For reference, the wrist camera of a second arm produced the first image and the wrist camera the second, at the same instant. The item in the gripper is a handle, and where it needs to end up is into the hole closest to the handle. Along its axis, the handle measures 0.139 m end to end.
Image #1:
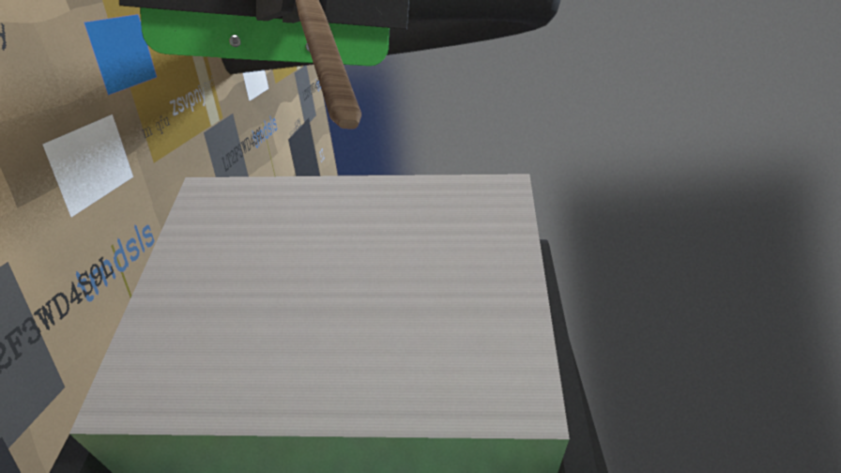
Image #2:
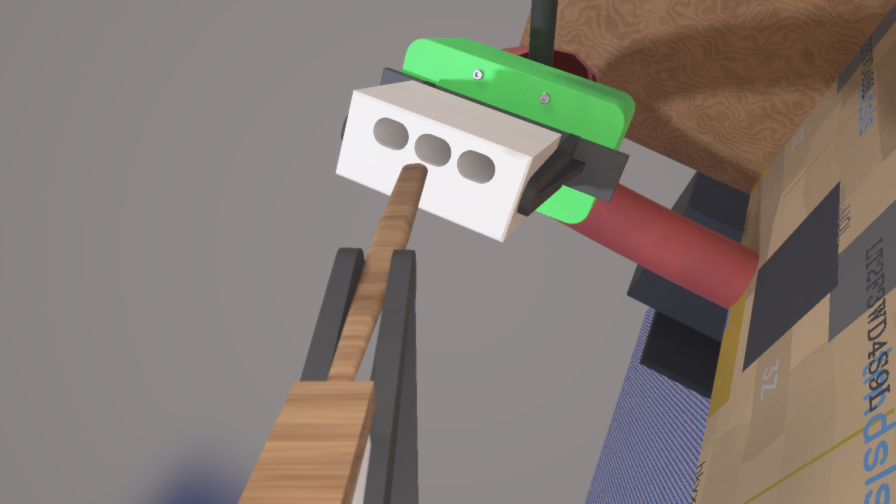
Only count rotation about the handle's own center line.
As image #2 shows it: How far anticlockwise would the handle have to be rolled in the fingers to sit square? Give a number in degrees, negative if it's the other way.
-3
